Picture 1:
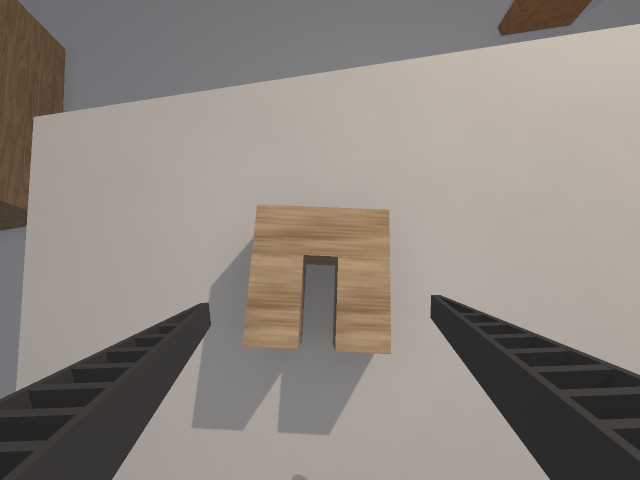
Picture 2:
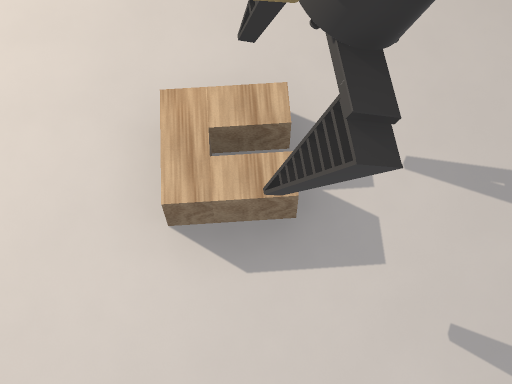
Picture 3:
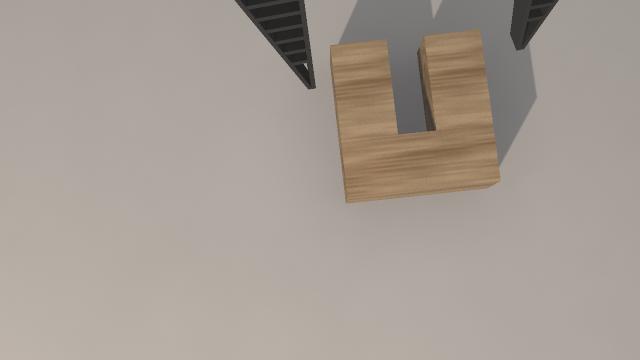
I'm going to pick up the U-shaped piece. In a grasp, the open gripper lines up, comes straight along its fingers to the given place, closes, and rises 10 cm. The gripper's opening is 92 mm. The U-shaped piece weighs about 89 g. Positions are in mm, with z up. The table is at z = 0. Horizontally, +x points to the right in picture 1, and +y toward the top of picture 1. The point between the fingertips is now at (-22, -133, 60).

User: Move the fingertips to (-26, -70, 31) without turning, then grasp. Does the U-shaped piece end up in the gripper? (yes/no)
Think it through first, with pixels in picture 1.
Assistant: Open fingertips: (230, 197) and (392, 192)
Their height above the table: 31 mm
Way in: clear.
The fingers overlap it by 3 mm from their tips.
They only catch its edge, so the first finger pushes it aside.
Answer: no
